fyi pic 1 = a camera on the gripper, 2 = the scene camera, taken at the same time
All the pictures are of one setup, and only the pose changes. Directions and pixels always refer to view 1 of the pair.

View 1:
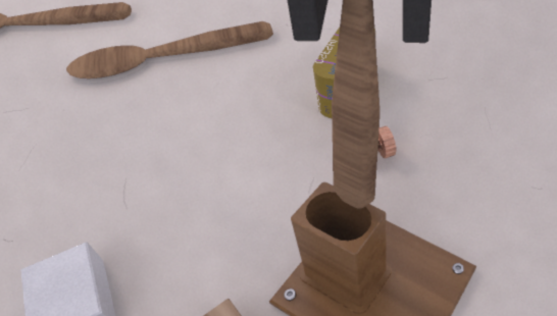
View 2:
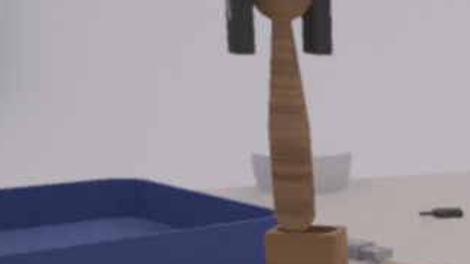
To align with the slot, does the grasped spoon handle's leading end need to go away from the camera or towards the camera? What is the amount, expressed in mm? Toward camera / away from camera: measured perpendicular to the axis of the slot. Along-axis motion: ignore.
towards, 4 mm

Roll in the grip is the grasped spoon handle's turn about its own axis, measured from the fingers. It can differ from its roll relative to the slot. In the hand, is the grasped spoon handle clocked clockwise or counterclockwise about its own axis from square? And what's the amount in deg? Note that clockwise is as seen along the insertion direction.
clockwise, 31°

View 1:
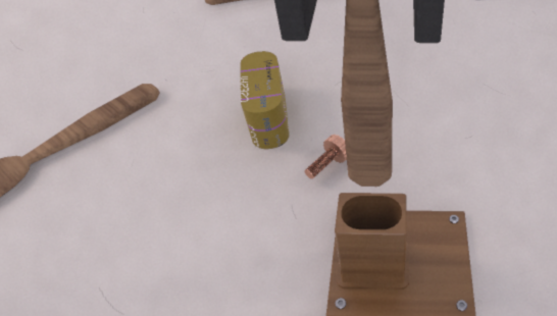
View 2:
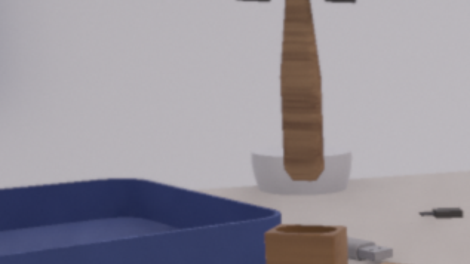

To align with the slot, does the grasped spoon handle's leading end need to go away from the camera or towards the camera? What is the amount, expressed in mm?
0 mm
